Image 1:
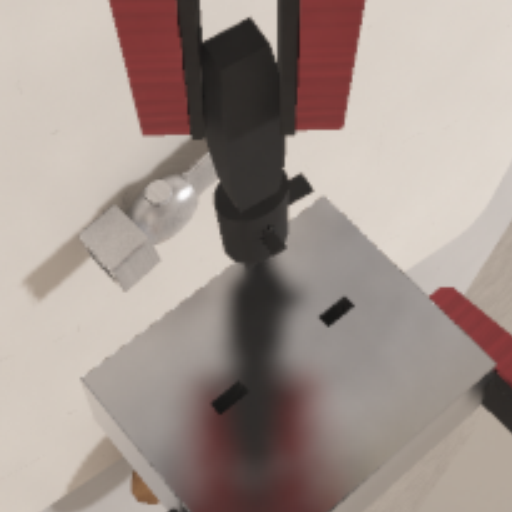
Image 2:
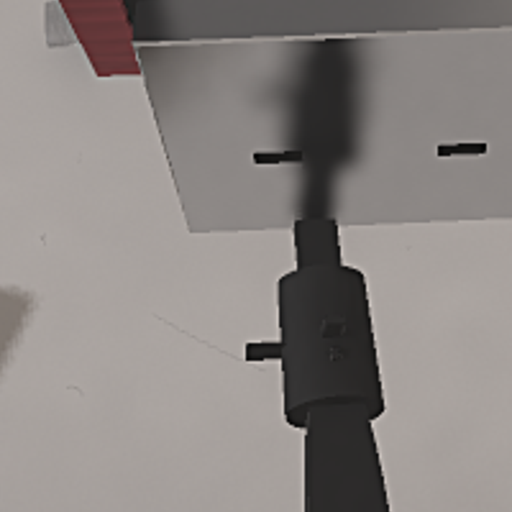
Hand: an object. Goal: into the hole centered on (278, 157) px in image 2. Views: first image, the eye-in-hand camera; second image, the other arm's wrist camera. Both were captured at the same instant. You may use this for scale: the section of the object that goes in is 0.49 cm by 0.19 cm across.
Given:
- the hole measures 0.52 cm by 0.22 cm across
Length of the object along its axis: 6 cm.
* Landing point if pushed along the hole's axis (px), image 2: (314, 220)
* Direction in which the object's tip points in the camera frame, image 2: [-0.14, -0.75, 0.65]
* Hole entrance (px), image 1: (336, 311)
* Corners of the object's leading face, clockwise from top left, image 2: (294, 219), (336, 218), (334, 227), (293, 228)
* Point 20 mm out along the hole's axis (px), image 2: (274, 331)

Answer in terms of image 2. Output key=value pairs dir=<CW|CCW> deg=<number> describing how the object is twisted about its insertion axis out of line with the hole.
dir=CW deg=9

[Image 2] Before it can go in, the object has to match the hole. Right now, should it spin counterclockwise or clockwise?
counterclockwise
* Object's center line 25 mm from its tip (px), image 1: (250, 185)

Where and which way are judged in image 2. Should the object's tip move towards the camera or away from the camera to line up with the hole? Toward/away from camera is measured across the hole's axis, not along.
Towards

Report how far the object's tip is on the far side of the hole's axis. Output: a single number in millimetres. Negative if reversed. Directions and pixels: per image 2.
13.6
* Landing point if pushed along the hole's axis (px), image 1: (257, 258)
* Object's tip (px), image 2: (314, 223)

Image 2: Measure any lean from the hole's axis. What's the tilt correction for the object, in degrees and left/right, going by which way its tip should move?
5° right
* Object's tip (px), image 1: (257, 257)

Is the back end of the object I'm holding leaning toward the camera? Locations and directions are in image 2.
Yes.

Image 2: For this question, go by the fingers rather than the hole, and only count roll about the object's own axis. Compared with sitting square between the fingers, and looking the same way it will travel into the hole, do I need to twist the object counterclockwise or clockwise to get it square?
clockwise

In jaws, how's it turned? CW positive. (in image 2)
-29°
